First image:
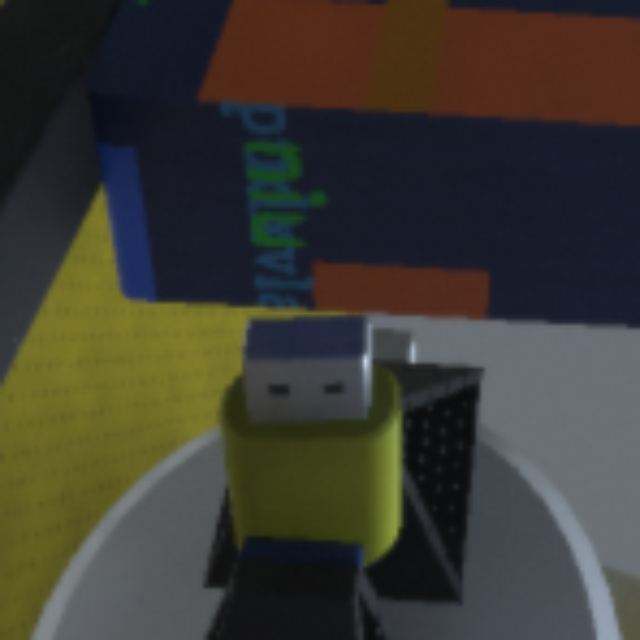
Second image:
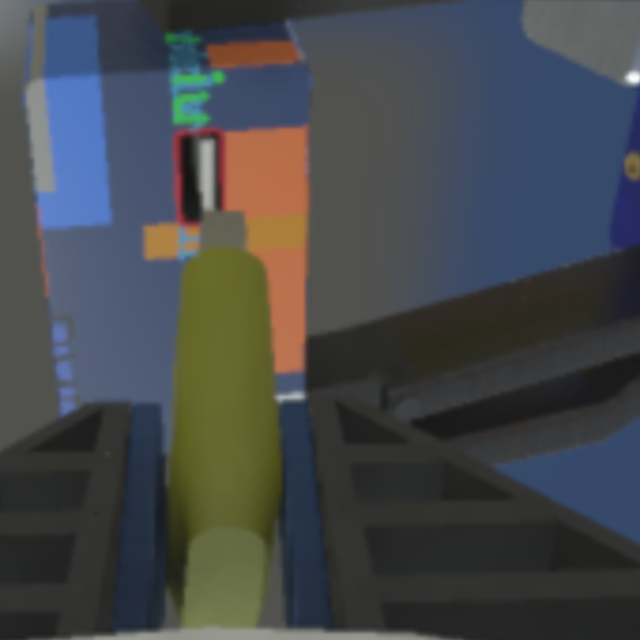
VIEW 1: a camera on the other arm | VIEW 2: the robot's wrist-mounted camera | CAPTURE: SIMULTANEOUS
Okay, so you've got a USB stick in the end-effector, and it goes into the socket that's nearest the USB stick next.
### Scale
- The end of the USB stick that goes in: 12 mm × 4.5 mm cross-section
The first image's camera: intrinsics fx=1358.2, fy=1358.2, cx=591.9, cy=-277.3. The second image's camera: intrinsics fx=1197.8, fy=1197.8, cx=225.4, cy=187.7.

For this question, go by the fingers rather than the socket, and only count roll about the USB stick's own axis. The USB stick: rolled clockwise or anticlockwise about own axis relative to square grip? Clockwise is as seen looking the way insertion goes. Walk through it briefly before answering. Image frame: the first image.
Across its tip, its midline runs from [243, 338] to [367, 334]
Square in the fingers, that would run from [244, 332] to [367, 340]
So it's rolled about 6° clockwise
Final answer: clockwise
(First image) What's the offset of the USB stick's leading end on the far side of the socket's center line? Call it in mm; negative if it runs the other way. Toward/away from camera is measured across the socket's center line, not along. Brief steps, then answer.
The first image: tip at [306, 336], socket at [324, 183]
The second image: tip at [218, 258], socket at [200, 178]
Let g be the gap along the axis, d the offset away from the first image's camera, and s the offset to the right in the first image
s ≈ -2.5 mm
In the first image it looks 14.0 mm out along the axis: 0.67 g - 0.74 d - 0.01 s = 14.0
In the second image it looks 0.3 mm across the axis (right is positive): -0.93 d - 0.36 s = 0.3
Solving: g = 21.6 mm, d = 0.6 mm
Final answer: 0.6
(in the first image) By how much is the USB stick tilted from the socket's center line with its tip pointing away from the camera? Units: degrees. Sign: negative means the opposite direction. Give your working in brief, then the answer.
Tip at [306, 336]
30 mm back along its center line: [316, 486]
If it were straight, that would be at [317, 514]
The difference has a component of 27.7 px further from the camera
At about 8.85 px/mm, that's 27.7 / 8.85 = 3.1 mm
Its back end leans asin(3.1 / 30) = 6° that way, so its tip points nearer to the camera
Final answer: -6
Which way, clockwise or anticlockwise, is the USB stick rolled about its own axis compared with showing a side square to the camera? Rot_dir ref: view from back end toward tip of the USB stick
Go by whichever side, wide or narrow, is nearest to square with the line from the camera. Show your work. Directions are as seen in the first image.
Across its tip, its midline runs from [243, 338] to [367, 334]
Square to the camera, that would run from [243, 346] to [367, 326]
So it's rolled about 9° anticlockwise
Final answer: anticlockwise
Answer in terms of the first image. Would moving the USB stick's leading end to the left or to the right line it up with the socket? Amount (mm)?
right, 2.5 mm
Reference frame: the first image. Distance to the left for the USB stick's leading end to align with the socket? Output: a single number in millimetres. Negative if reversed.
-2.5
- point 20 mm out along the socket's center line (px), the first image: [331, 327]
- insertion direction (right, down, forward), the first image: [0.06, -0.87, -0.49]
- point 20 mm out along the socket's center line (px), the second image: [218, 270]
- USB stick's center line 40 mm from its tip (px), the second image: [222, 539]
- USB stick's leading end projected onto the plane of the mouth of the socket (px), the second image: [199, 160]
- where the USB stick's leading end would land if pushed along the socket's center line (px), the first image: [296, 181]
